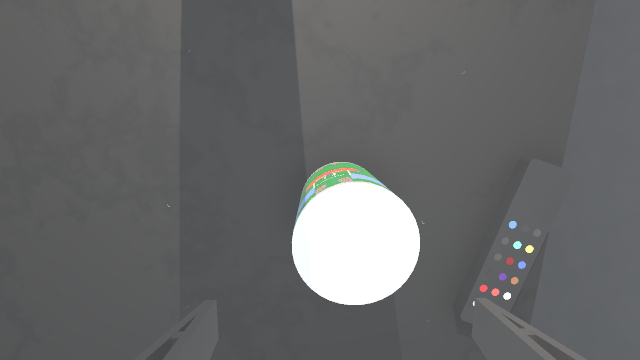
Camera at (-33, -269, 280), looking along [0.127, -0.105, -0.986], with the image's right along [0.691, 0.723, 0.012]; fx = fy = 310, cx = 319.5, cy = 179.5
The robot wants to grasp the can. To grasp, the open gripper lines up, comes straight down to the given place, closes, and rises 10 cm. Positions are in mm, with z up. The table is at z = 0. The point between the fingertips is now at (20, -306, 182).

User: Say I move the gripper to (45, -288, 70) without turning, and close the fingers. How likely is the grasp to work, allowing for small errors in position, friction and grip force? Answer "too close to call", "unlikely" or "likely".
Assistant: unlikely
